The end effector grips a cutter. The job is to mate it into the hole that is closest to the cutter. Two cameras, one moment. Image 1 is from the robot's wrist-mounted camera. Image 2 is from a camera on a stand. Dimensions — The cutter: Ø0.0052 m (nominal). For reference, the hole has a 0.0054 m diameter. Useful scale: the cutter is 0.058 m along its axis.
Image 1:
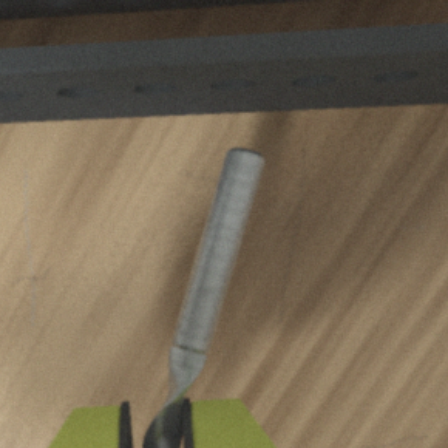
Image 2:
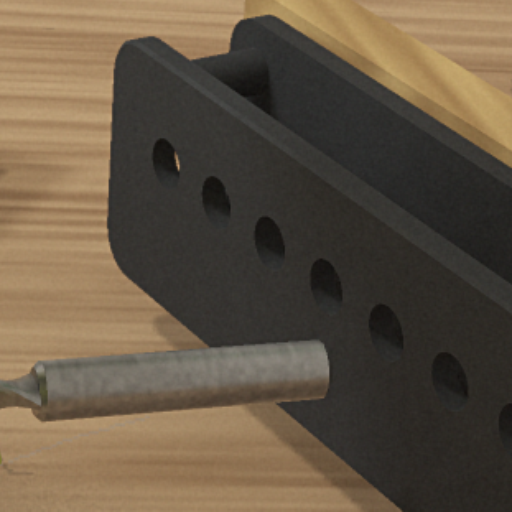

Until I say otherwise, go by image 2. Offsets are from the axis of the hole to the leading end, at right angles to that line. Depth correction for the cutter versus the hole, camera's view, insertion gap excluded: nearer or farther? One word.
farther
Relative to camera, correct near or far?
Far
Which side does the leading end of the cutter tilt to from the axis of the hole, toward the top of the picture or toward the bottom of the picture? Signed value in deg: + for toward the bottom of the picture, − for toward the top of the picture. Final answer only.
+11
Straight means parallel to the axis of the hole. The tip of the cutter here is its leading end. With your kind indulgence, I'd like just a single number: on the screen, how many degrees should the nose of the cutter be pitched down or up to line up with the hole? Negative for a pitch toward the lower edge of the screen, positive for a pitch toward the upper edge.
+11°
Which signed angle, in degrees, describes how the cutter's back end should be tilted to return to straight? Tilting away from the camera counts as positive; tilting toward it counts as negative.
-11°
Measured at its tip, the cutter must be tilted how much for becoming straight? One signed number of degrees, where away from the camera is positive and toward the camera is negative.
+11°
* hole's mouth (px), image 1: [232, 85]
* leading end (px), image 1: [246, 152]
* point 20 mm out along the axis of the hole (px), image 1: [227, 249]
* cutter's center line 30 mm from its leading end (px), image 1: [180, 380]
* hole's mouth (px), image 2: [386, 333]
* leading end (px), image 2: [324, 368]
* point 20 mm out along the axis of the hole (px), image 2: [196, 386]
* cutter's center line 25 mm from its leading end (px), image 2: [45, 390]
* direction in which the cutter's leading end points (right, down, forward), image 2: [0.92, -0.02, 0.39]
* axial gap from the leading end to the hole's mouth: 8.1 mm
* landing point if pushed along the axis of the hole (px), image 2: [398, 347]
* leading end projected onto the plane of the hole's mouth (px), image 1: [249, 85]
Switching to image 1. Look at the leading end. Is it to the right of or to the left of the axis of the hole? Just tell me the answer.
right
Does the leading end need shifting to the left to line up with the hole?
yes
